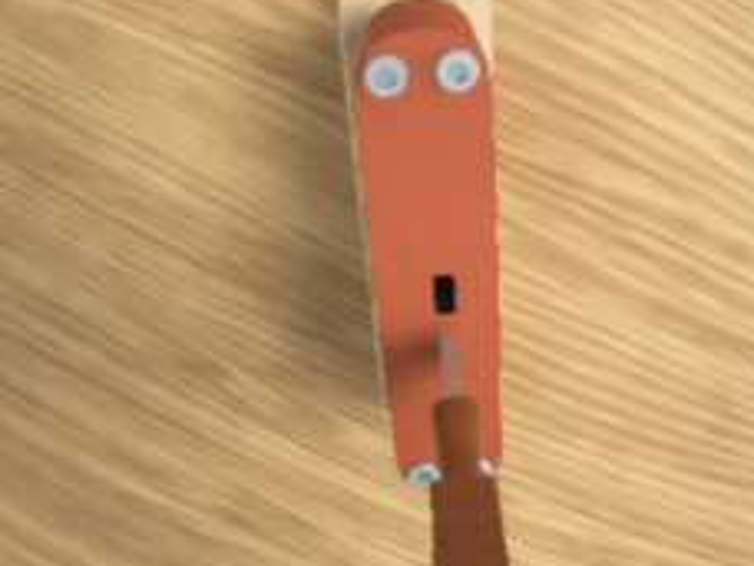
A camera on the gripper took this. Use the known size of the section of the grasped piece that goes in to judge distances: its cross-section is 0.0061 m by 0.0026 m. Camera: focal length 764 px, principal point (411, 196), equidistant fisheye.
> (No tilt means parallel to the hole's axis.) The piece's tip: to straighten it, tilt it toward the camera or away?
Away, by 2.2°.
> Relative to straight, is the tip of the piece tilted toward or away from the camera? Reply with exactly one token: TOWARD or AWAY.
TOWARD
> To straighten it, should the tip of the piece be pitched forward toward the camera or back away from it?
The tip should be pitched back away from the camera.
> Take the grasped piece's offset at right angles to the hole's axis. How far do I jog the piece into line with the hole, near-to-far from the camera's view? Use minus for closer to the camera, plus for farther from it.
-9.0 mm
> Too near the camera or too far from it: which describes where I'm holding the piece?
Too far from it.
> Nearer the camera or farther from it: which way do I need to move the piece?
Nearer the camera.
